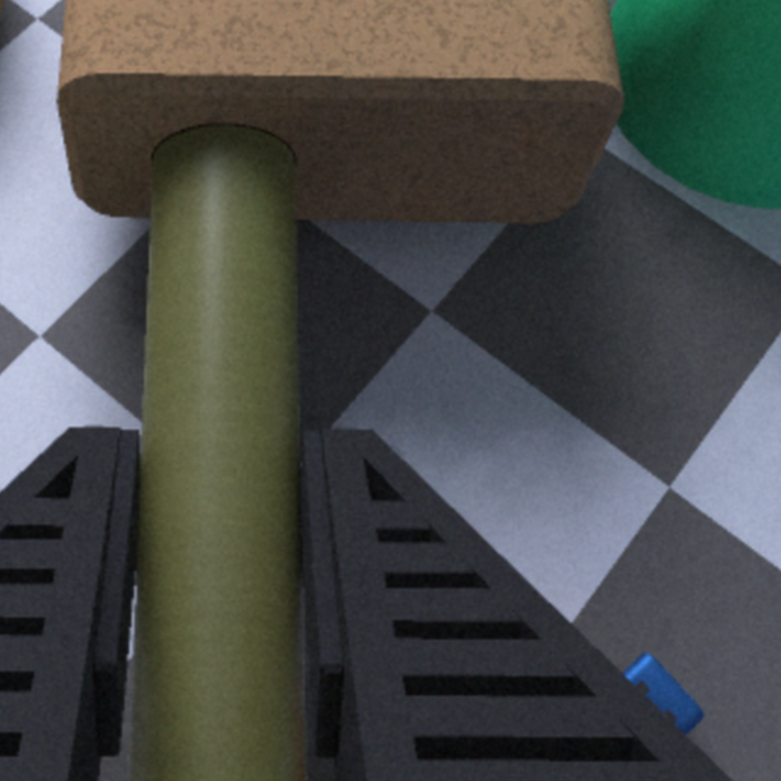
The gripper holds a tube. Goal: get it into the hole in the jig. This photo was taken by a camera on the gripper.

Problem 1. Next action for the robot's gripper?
It's lined up and straight, so push it straight in.
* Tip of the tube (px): (223, 164)
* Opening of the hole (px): (223, 162)
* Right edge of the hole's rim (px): (296, 163)
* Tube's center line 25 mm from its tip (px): (221, 374)
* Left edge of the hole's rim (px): (150, 161)
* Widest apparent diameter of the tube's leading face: 141 px
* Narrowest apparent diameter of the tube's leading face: 73 px
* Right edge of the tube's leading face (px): (294, 165)
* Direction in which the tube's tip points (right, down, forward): [0.01, -0.87, 0.50]
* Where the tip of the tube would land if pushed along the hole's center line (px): (223, 162)
